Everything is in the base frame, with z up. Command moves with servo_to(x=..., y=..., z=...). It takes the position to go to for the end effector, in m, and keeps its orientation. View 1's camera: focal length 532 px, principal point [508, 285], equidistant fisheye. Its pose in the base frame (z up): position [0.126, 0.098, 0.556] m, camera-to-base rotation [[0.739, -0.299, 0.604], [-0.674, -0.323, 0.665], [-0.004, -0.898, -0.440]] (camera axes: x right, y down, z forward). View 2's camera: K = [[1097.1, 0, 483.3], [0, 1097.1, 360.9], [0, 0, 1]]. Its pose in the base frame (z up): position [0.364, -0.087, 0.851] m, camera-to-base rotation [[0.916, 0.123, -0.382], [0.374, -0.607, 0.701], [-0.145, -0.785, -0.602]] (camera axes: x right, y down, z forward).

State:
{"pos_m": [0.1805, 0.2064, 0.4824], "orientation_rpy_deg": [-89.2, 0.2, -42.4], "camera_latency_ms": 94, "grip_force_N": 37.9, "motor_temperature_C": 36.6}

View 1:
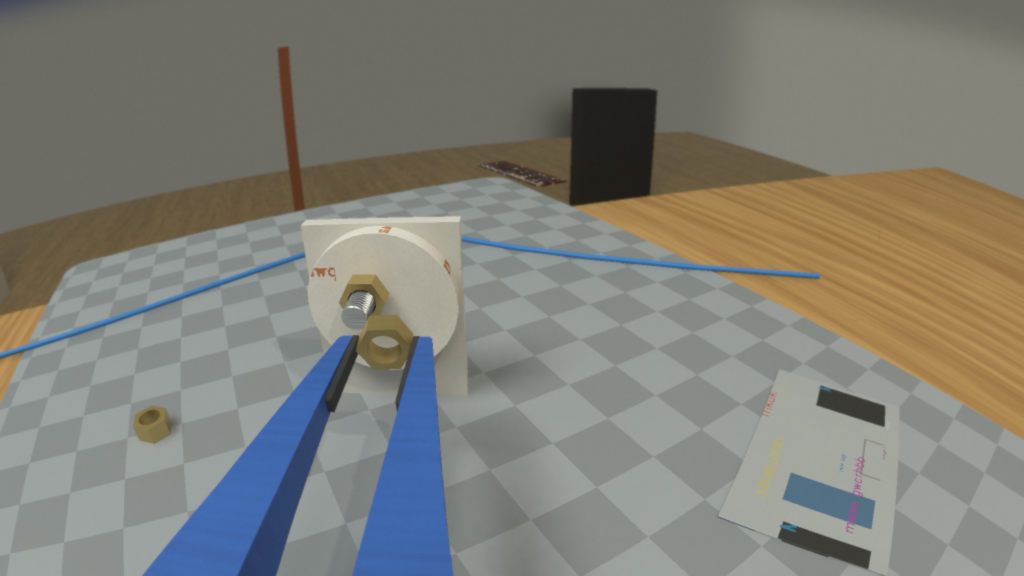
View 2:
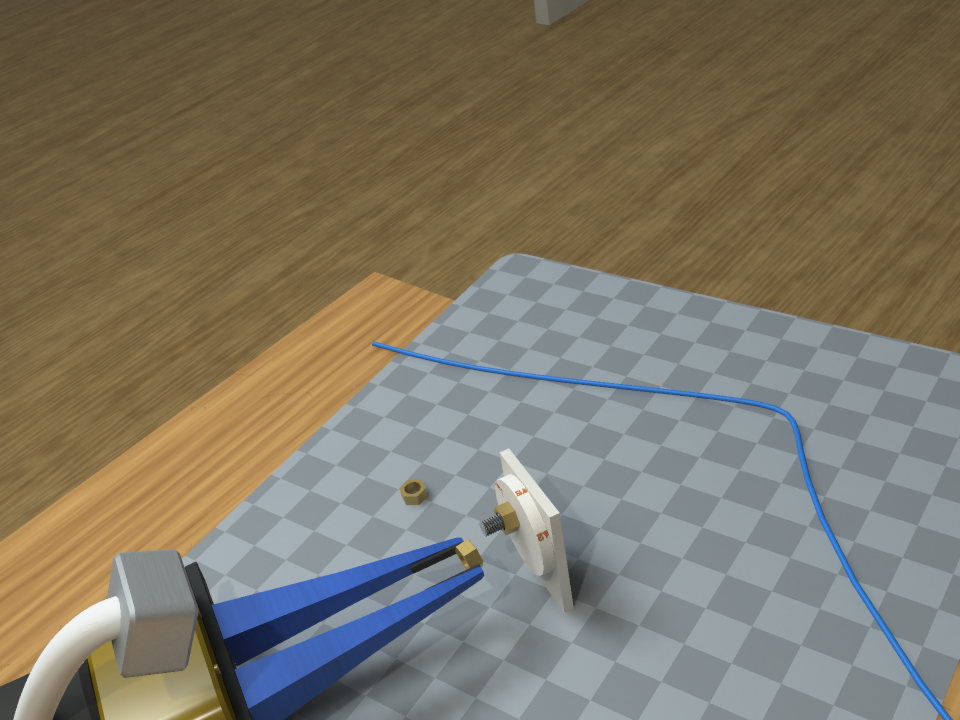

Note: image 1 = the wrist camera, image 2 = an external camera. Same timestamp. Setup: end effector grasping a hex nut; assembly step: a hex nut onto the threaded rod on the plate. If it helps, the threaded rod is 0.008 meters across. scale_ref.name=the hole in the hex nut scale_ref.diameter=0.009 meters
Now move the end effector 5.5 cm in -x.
servo_to(x=0.1255, y=0.2064, z=0.4824)
